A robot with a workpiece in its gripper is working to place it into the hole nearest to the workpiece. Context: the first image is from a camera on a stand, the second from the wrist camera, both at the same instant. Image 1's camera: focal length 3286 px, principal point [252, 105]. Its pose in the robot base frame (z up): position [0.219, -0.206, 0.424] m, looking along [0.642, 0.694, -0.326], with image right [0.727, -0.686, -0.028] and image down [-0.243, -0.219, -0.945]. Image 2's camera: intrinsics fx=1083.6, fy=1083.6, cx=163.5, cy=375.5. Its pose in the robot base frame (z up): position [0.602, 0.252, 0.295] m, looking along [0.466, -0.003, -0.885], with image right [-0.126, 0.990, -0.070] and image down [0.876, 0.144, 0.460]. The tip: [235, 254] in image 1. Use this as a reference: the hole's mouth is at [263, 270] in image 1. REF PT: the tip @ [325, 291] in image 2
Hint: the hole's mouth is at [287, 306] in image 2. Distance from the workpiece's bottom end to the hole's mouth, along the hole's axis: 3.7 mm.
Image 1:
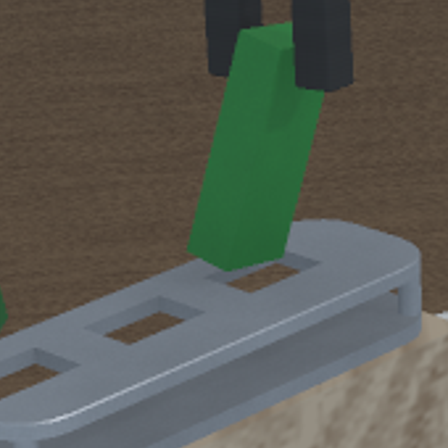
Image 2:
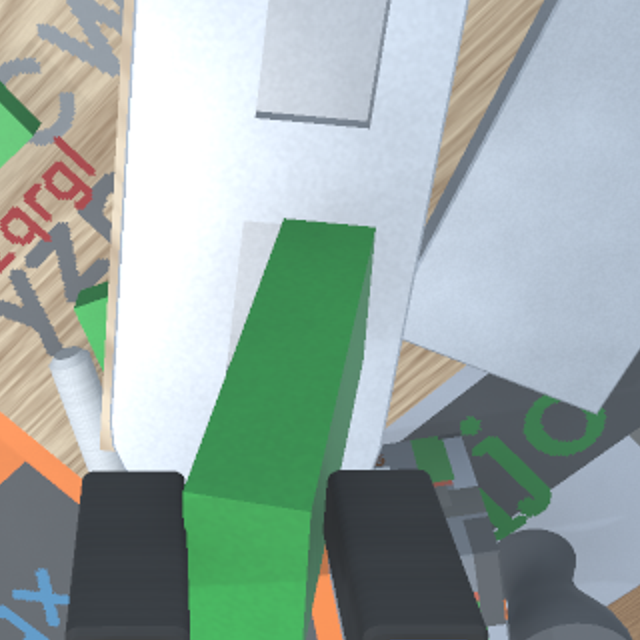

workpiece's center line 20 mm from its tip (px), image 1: [256, 167]
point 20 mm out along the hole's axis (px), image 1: [260, 181]
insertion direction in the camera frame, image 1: [0.03, 0.94, 0.33]
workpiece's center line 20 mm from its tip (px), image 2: [298, 385]
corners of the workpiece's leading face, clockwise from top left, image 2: [283, 218], [375, 227], [363, 359], [279, 349]
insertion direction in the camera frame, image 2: [0.07, -0.46, 0.88]
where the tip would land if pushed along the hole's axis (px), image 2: [323, 280]
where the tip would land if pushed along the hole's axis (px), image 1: [235, 271]
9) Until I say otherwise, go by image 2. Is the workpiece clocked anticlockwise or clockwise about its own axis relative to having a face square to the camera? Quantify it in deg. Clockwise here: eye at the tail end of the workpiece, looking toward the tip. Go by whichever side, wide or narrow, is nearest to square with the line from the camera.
10° anticlockwise
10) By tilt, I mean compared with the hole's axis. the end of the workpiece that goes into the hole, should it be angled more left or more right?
left
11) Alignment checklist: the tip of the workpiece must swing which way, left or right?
left
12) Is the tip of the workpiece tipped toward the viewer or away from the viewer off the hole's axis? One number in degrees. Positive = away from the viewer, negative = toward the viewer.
-8
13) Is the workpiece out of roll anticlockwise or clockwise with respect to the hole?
anticlockwise
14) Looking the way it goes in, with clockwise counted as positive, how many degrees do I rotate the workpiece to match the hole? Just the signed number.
+5
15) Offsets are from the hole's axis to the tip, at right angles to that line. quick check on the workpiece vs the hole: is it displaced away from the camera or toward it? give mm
toward the camera, 3 mm
